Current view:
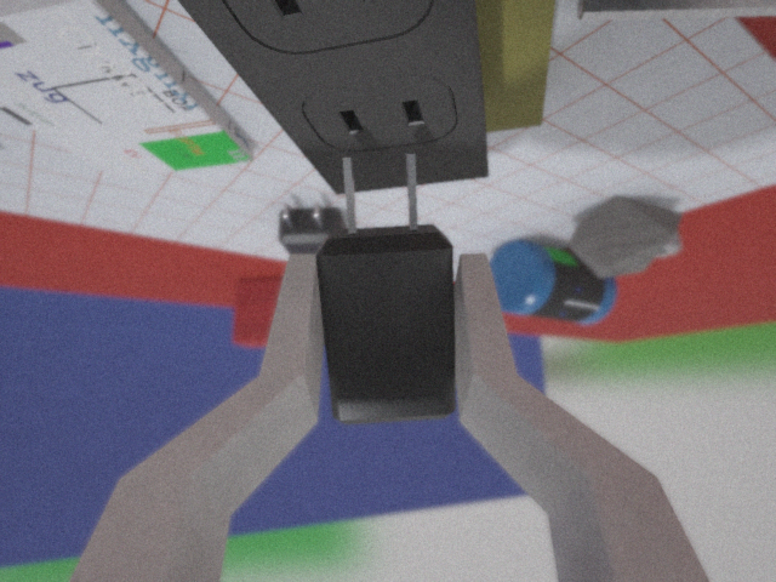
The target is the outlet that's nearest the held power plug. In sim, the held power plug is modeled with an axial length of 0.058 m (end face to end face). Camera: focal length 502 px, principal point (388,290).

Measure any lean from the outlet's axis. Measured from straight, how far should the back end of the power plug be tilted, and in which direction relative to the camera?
31°, toward the camera
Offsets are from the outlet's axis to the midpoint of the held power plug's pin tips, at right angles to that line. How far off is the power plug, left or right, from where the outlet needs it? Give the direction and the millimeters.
0.6 mm left
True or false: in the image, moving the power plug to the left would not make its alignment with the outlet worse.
False
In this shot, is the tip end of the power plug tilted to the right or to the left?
It's tilted to the left.
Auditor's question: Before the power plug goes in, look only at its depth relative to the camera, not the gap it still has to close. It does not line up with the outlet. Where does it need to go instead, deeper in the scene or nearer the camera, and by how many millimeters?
Nearer the camera, 2.0 mm
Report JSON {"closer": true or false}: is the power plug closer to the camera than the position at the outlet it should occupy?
{"closer": false}
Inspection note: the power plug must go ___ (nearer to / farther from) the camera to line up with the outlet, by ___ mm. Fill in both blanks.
Nearer to, 2.0 mm
